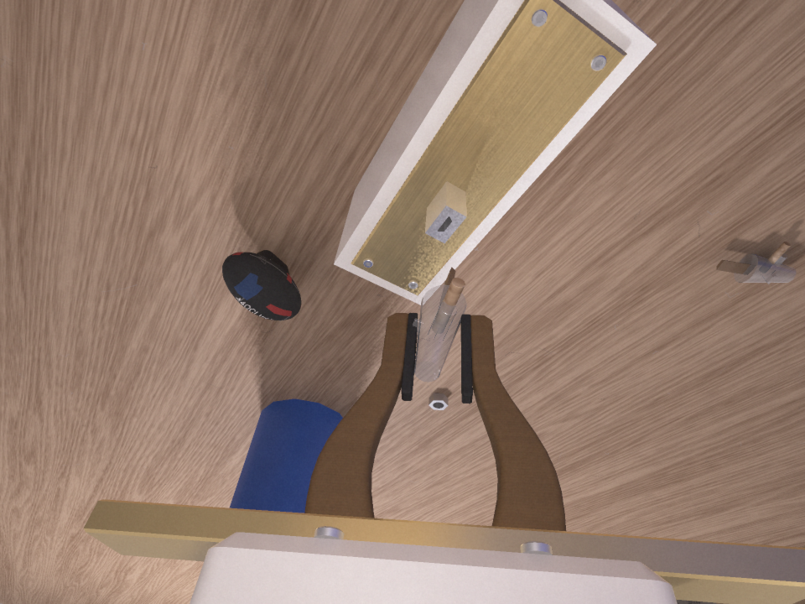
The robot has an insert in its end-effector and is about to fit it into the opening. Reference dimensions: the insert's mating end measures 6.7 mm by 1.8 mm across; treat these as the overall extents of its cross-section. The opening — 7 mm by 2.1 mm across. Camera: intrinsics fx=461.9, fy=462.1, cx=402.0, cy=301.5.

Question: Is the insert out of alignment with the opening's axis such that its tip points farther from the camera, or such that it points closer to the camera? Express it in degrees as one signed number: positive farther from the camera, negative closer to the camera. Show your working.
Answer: Tip at (450, 275)
30 mm back along its center line: (433, 348)
If it were straight, that would be at (450, 351)
The difference has a component of 2.0 px closer to the camera
At about 2.46 px/mm, that's 2.0 / 2.46 = 0.8 mm
Its back end leans asin(0.8 / 30) = 2° that way, so its tip points farther from the camera
=> +2
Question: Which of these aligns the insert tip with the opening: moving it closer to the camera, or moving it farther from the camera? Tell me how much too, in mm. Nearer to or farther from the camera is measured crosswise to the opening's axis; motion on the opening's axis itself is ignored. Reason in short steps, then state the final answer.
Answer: Tip at (450, 275), opening at (445, 225)
Gap along the axis ≈ 19.6 mm
Pushed straight in, it lands at (451, 236)
Its miss has a component of 11.5 px farther from the camera
Scale that way ≈ 2.46 px/mm
Offset = 11.5 / 2.46 = 4.7 mm
=> closer, 4.7 mm
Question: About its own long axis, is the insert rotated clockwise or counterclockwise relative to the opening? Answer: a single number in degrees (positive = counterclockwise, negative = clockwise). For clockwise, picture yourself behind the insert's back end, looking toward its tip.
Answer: +17
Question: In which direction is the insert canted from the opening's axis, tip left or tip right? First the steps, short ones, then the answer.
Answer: Tip at (450, 275)
30 mm back along its center line: (433, 348)
If it were straight, that would be at (450, 351)
The difference has a component of 17.5 px left
At about 3.86 px/mm, that's 17.5 / 3.86 = 4.5 mm
Its back end leans asin(4.5 / 30) = 9° that way, so its tip points right
=> right
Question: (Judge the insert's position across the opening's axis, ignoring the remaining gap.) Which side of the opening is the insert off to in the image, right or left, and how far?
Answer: Right, 1.9 mm
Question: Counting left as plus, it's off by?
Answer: -1.9 mm
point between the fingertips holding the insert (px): (439, 317)
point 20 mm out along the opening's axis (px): (444, 264)
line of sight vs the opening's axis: 35 degrees
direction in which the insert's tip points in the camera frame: [0.23, -0.67, 0.70]
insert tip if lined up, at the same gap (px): (444, 263)
